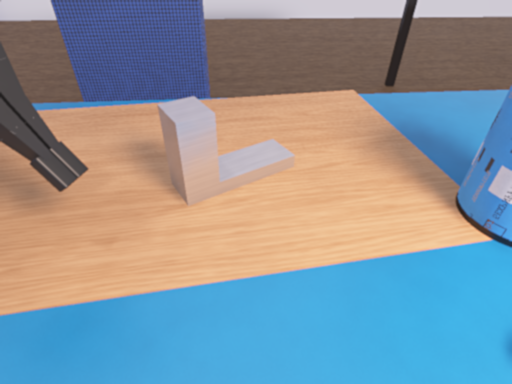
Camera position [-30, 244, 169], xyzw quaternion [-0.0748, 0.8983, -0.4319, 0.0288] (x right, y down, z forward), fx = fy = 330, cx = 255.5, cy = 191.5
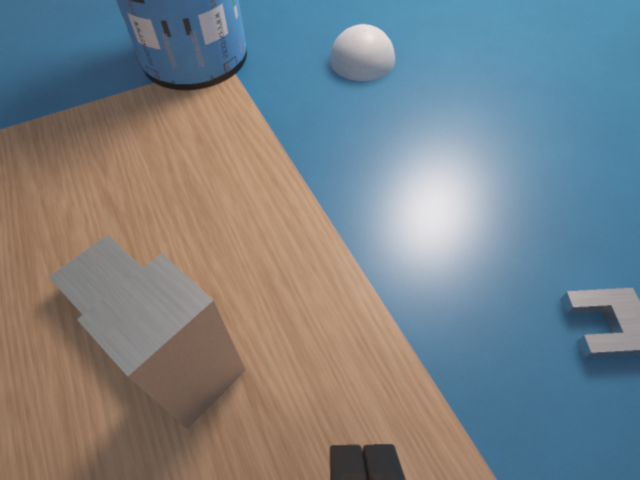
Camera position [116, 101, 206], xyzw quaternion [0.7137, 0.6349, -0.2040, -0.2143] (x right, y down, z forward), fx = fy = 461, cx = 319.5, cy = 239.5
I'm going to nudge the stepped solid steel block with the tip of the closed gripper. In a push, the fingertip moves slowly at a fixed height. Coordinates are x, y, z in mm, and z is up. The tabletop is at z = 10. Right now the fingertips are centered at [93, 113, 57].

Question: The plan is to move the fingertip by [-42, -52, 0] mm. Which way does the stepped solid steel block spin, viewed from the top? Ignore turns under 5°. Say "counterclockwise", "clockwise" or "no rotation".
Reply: no rotation

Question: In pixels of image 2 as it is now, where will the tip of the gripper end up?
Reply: [190, 342]

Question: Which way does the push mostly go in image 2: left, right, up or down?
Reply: left

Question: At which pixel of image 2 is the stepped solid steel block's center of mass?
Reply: [157, 332]

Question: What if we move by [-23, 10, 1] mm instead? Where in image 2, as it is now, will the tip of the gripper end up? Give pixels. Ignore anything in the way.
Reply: [382, 375]

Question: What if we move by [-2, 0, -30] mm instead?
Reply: [356, 467]

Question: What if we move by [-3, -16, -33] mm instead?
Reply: [310, 471]
